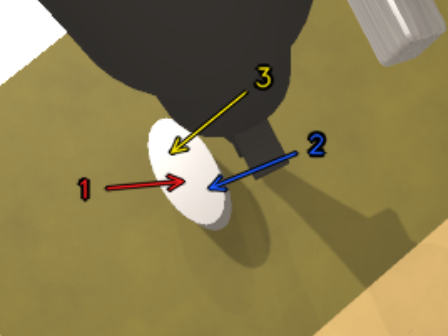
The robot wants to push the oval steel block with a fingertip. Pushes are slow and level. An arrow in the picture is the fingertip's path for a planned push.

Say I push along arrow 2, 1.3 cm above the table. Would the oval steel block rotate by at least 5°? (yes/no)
yes

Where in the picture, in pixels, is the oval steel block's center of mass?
(192, 177)

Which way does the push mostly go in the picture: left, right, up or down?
left

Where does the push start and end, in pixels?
From (295, 153) to (210, 188)
